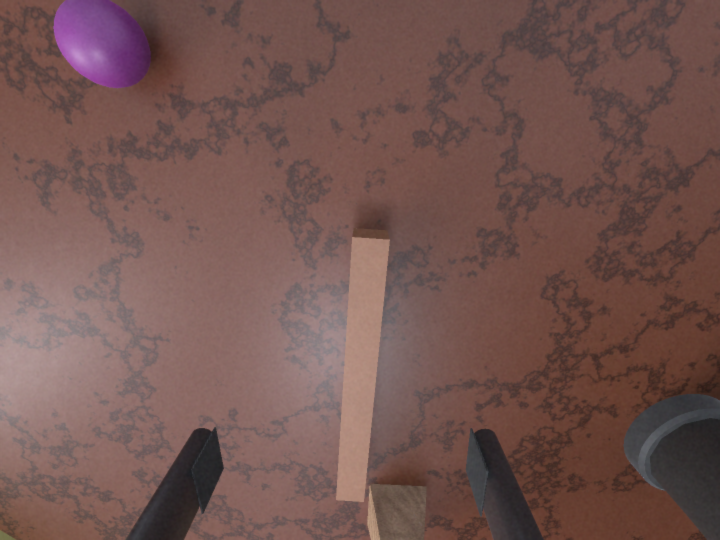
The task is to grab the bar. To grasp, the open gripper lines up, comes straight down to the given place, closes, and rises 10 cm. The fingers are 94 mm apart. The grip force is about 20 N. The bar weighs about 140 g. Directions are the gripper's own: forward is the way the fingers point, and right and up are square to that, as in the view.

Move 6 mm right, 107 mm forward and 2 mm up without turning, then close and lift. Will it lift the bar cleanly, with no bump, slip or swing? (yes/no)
no

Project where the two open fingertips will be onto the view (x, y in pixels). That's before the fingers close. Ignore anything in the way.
[292, 316] and [431, 315]

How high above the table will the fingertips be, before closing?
31 mm

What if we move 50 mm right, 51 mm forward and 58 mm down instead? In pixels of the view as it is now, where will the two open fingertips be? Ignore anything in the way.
[357, 452] and [521, 453]

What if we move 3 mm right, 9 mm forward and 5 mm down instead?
[239, 439] and [468, 440]

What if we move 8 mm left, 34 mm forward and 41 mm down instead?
[244, 454] and [426, 455]
